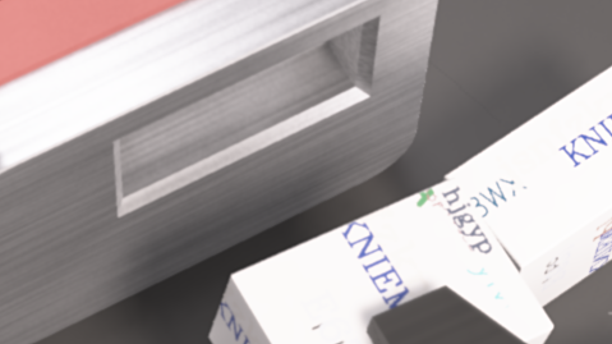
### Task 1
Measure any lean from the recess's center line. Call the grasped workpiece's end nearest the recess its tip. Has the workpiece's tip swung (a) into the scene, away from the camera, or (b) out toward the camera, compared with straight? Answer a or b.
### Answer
b

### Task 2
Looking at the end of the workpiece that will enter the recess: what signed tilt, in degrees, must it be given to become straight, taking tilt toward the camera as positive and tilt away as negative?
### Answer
-2°

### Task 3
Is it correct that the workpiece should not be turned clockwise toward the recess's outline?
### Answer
Yes

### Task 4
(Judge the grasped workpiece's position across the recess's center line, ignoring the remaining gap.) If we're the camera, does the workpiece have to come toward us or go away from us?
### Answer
toward us

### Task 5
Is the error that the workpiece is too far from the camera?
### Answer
Yes
